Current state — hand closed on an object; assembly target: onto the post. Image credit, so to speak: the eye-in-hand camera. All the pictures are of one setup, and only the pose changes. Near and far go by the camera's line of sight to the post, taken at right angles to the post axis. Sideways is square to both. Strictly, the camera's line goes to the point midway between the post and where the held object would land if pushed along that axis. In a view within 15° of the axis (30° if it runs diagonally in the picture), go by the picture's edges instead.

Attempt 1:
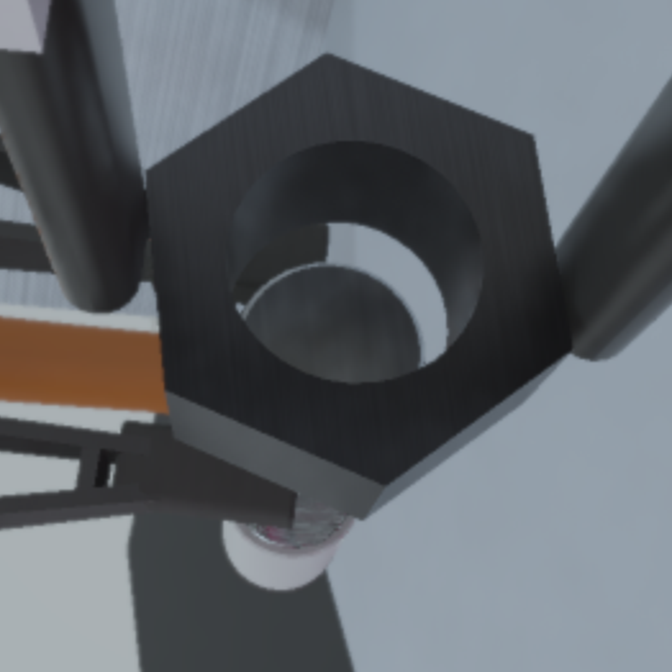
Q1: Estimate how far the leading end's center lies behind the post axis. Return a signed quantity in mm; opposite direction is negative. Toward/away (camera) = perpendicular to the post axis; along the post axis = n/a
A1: 0.0
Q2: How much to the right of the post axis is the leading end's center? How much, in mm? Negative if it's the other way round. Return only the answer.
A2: 0.0
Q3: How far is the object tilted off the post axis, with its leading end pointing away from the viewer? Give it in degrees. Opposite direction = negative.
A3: 0
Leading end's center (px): [336, 325]
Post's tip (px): [329, 351]

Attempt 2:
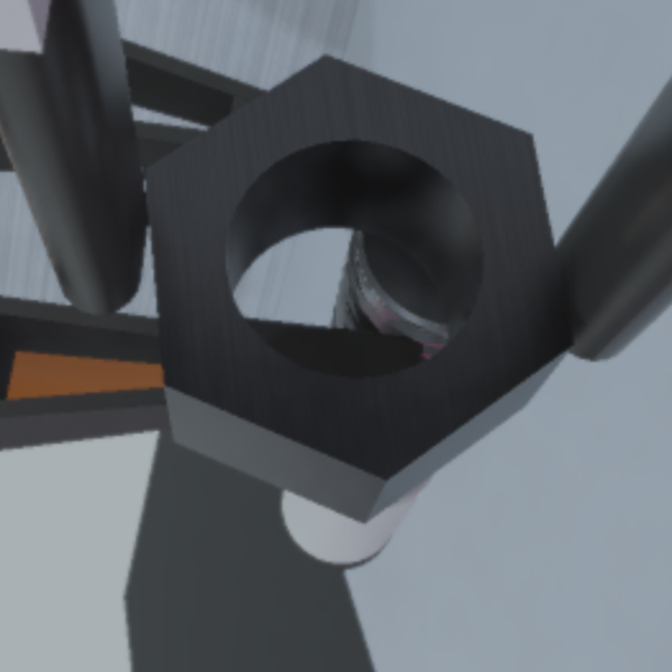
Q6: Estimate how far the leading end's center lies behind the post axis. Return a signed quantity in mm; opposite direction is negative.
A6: -15.9
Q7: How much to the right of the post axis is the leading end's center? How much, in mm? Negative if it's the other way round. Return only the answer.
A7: -9.2
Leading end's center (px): [337, 329]
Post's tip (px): [456, 238]

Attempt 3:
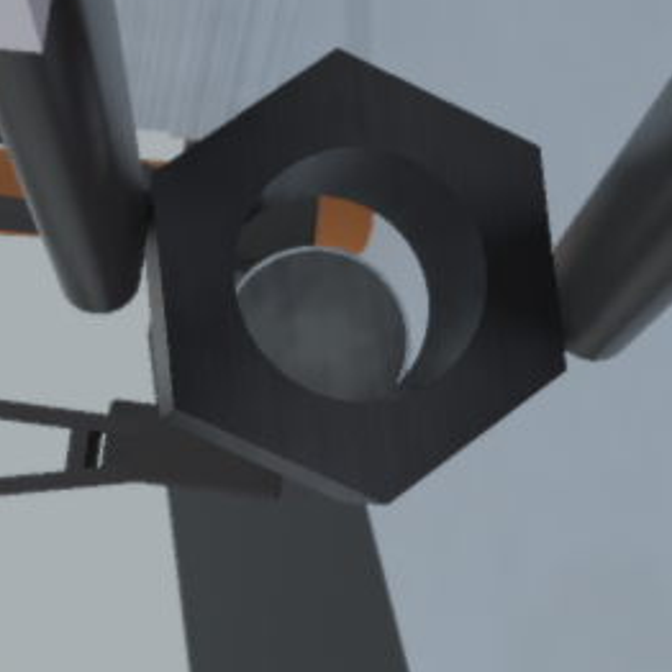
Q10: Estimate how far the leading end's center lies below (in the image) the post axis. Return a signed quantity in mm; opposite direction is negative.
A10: -3.0
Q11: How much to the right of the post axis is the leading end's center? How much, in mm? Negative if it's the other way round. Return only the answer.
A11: 0.3
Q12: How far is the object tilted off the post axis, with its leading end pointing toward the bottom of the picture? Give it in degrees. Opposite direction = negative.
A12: 0
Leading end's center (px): [321, 304]
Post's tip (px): [315, 340]

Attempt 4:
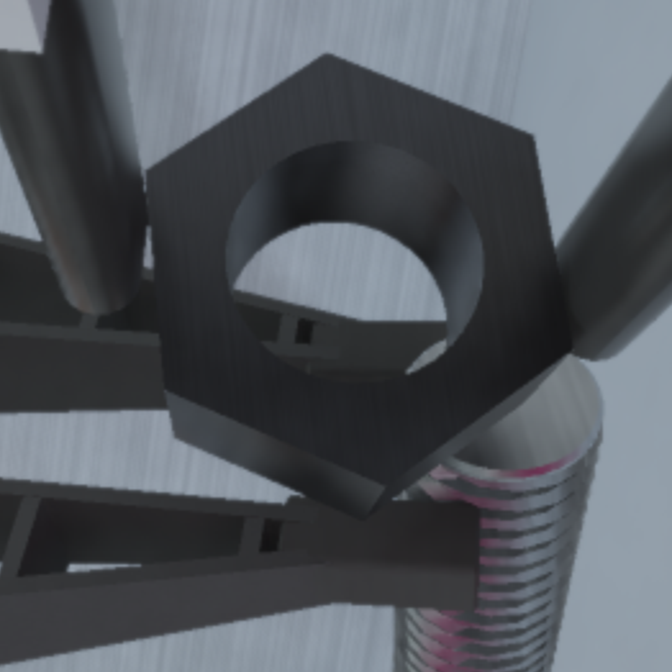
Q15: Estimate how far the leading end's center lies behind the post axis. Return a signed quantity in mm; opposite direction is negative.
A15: 0.5
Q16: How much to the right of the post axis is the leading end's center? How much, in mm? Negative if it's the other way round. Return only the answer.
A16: -18.8
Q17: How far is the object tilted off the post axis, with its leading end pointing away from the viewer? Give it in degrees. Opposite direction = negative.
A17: 26
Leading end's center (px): [336, 325]
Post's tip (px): [501, 396]

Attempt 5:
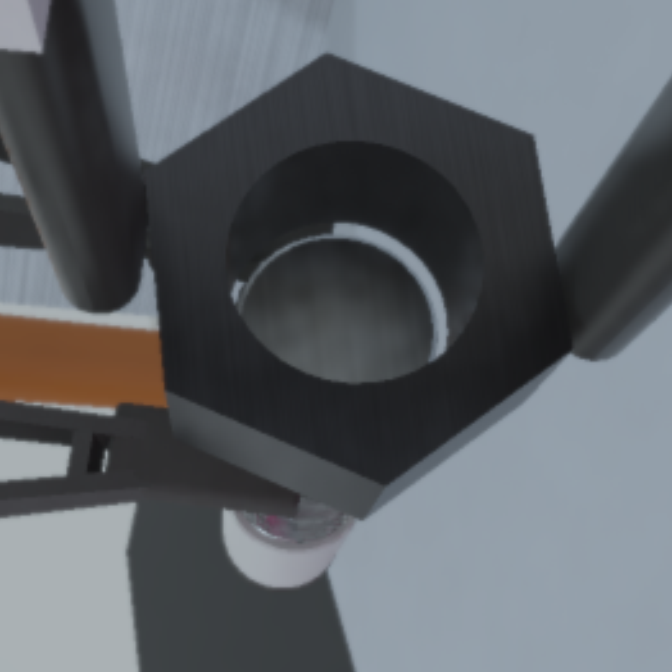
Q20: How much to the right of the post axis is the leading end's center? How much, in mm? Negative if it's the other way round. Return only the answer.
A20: -0.1
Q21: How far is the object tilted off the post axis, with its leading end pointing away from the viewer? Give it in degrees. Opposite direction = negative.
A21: 0
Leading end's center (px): [336, 325]
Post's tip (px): [336, 327]

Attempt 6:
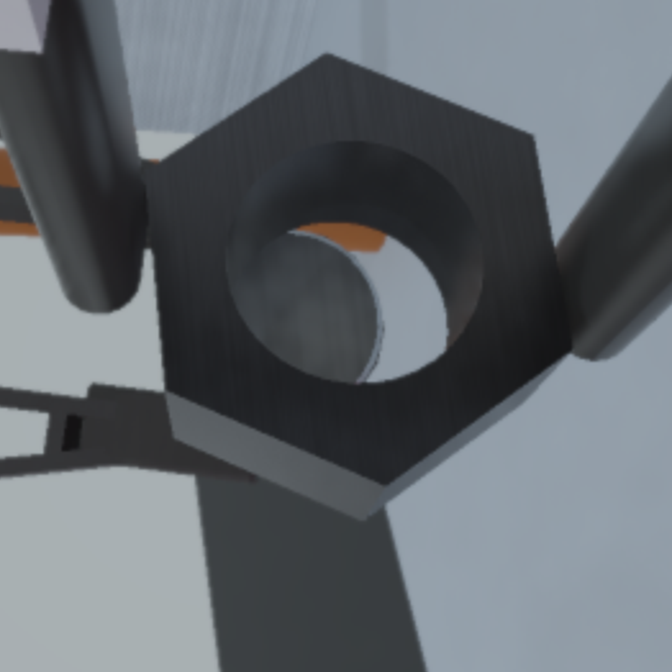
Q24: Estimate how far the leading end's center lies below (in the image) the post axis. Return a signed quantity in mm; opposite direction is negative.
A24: 1.7
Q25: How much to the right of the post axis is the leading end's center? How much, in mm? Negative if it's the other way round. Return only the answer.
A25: 5.5
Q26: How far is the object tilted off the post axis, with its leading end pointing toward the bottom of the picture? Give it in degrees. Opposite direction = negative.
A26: 10
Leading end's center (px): [336, 325]
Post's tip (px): [287, 322]

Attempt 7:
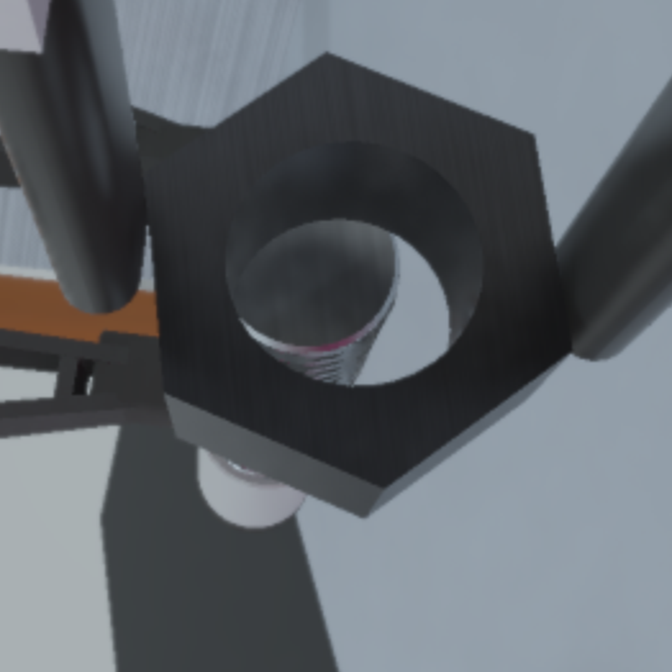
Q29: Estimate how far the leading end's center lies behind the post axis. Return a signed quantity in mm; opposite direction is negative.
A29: -9.4
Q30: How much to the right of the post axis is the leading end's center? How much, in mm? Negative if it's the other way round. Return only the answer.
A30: 5.7
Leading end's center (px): [338, 323]
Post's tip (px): [306, 260]

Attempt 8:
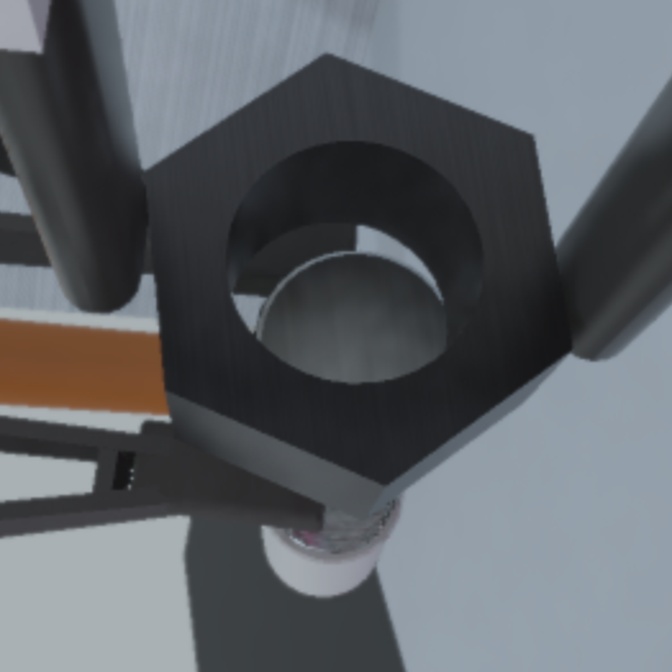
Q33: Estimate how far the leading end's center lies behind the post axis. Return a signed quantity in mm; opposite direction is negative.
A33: 1.1
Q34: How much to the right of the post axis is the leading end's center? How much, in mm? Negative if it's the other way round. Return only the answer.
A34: -2.5
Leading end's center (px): [336, 325]
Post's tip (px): [357, 343]
